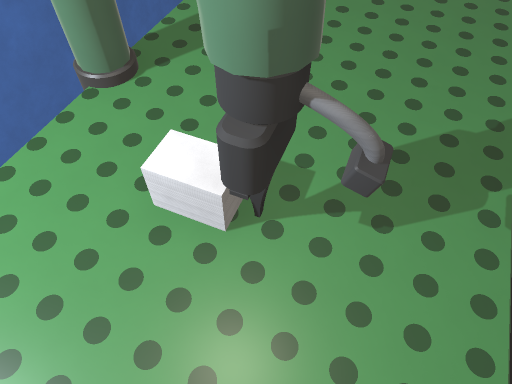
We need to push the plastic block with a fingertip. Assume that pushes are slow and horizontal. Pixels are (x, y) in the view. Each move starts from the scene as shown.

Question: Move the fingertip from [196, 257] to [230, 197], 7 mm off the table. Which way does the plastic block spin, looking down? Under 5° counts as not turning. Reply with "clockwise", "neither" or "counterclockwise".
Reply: counterclockwise

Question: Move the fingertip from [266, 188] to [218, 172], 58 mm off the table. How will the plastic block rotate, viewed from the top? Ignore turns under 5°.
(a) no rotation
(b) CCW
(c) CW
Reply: a

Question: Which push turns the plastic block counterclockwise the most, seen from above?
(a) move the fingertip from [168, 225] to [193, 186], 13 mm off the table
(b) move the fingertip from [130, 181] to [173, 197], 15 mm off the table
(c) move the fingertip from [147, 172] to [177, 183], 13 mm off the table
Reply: (b)

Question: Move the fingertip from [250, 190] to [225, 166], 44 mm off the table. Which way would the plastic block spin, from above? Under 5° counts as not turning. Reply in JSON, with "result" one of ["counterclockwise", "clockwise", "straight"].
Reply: {"result": "counterclockwise"}

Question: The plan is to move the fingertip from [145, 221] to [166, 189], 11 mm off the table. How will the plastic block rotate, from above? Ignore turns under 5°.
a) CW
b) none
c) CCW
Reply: a

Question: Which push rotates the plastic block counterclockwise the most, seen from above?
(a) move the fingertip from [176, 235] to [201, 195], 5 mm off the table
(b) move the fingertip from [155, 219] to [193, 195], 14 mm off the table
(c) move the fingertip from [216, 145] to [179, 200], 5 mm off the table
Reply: (c)

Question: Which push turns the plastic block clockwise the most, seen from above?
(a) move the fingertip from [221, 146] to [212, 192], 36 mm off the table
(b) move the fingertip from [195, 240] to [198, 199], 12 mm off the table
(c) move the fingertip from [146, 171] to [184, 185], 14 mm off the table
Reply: (a)

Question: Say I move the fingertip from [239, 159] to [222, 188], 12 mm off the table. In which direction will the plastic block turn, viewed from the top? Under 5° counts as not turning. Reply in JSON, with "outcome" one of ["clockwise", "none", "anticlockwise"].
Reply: {"outcome": "clockwise"}

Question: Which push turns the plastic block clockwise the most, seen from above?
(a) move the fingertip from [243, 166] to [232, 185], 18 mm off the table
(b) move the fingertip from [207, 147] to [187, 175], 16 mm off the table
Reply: (a)
